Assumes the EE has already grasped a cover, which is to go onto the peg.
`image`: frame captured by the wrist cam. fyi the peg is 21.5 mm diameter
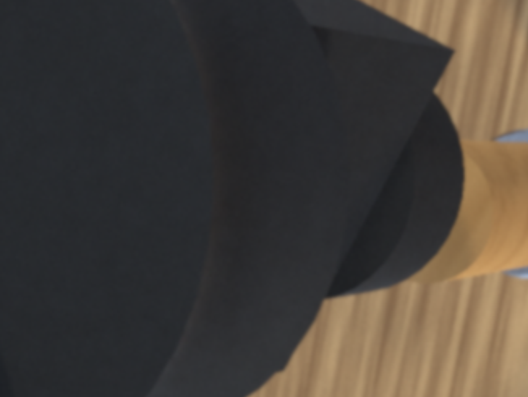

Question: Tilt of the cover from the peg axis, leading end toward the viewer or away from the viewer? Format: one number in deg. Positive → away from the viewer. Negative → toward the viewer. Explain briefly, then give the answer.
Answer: If it were straight, the cover would be seen about 29° from end-on
It's seen about 29° from end-on
Its rear end leans 29 - 29 = 0°
=> 0

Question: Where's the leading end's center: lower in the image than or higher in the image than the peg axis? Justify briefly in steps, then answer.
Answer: Leading end at [353, 175], peg at [422, 211]
Gap along the axis ≈ 17.3 mm
Pushed straight on, it lands at [411, 174]
Its miss has a component of 37.7 px toward the top of the picture
Scale that way ≈ 6.69 px/mm
Offset = 37.7 / 6.69 = 5.6 mm
=> higher

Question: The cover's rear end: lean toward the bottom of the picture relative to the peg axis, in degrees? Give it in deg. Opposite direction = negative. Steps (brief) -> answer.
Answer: Leading end at [353, 175]
50 mm back along its center line: [116, 178]
If it were straight, that would be at [114, 180]
The difference has a component of 2.0 px toward the top of the picture
At about 9.47 px/mm, that's 2.0 / 9.47 = 0.2 mm
Its rear end leans asin(0.2 / 50) = 0° that way
=> 0

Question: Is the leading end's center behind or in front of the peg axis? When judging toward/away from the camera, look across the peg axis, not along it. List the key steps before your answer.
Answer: Leading end at [353, 175], peg at [422, 211]
Gap along the axis ≈ 17.3 mm
Pushed straight on, it lands at [411, 174]
Its miss has a component of 10.0 px away from the viewer
Scale that way ≈ 6.24 px/mm
Offset = 10.0 / 6.24 = 1.6 mm
=> behind
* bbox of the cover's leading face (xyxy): [256, 58, 464, 291]
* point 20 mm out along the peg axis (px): [355, 216]
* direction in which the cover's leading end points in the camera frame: [0.67, -0.03, 0.74]
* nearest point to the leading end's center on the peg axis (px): [365, 215]
